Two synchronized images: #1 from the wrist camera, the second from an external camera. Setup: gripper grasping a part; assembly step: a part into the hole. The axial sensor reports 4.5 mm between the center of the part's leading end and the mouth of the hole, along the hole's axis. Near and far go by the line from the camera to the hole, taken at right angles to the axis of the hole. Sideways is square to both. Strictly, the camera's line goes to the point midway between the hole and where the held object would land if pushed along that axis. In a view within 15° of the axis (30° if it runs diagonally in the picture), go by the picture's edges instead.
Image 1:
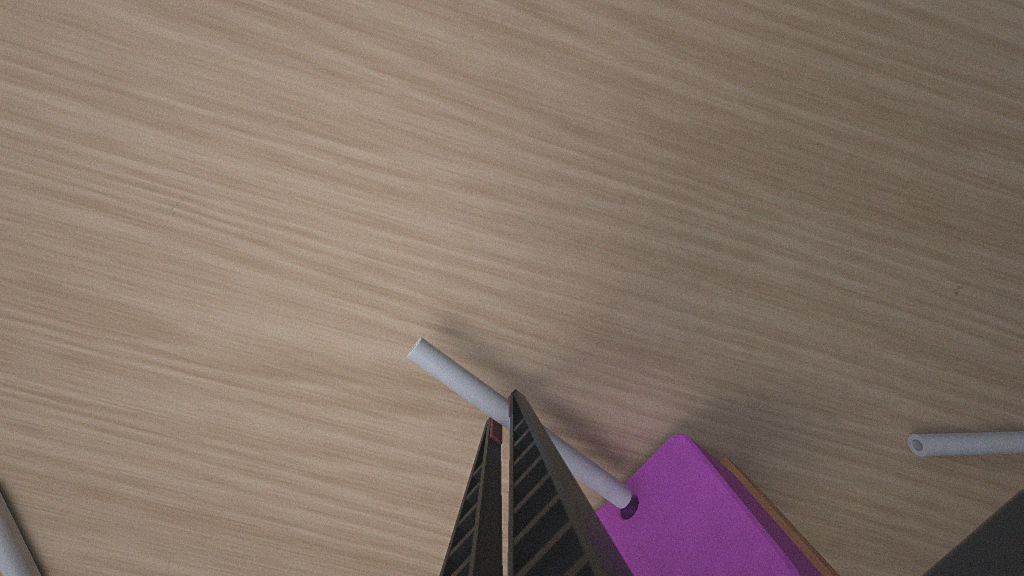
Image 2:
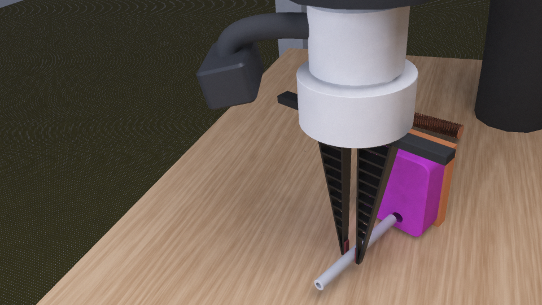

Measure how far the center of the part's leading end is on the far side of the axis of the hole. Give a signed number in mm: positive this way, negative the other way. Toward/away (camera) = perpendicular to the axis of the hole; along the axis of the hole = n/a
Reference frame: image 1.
-1.5

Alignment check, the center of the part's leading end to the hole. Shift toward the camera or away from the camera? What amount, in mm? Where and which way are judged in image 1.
Away, 1.5 mm

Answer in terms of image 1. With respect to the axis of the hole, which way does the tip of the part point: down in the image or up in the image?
Up

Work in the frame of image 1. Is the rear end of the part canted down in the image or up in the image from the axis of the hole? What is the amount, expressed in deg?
Down, 2 degrees

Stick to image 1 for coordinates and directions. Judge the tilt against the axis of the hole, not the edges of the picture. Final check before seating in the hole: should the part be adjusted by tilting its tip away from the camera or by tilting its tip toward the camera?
It should be adjusted by tilting its tip 2° toward the camera.

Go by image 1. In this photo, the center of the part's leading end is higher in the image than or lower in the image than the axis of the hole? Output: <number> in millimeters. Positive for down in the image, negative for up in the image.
-1.4
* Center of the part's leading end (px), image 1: [623, 497]
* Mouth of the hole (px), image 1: [628, 506]
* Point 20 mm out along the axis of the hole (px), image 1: [588, 474]
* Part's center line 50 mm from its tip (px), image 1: [517, 421]
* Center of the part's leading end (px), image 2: [392, 218]
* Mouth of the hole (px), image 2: [397, 217]
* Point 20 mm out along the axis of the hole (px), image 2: [383, 230]
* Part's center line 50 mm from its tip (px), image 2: [356, 251]
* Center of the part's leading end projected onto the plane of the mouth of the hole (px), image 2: [395, 215]
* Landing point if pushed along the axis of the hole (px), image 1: [632, 504]

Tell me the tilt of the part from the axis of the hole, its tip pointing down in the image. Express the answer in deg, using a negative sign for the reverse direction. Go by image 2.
0
